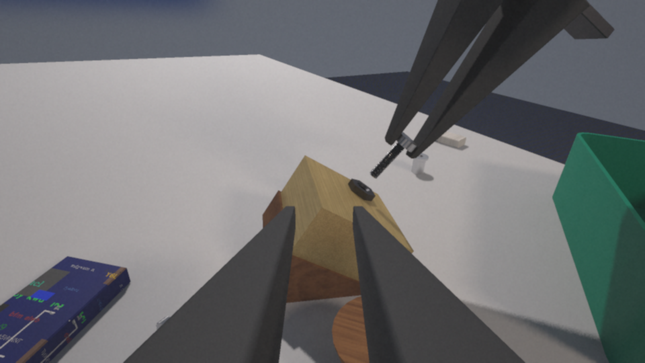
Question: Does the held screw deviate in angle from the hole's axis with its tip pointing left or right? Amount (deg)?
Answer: Left, 6°

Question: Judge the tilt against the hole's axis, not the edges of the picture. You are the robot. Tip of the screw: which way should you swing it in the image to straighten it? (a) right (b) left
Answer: a

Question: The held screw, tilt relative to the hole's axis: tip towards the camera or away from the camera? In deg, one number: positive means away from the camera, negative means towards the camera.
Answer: +3
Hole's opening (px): (363, 187)
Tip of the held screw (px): (372, 175)
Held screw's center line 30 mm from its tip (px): (407, 139)
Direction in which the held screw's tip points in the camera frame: [-0.61, 0.70, 0.37]

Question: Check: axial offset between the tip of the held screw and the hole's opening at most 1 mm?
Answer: No
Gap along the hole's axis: 9.4 mm
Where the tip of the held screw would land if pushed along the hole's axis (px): (364, 187)
